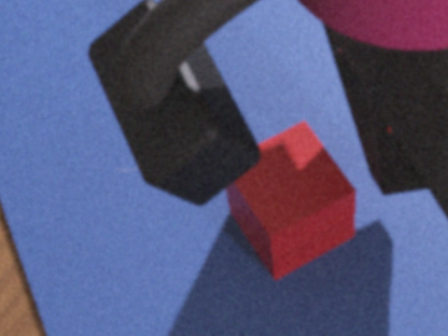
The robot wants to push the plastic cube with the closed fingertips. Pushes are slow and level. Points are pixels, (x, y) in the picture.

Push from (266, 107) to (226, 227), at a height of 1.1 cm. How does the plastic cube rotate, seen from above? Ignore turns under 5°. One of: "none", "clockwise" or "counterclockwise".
counterclockwise
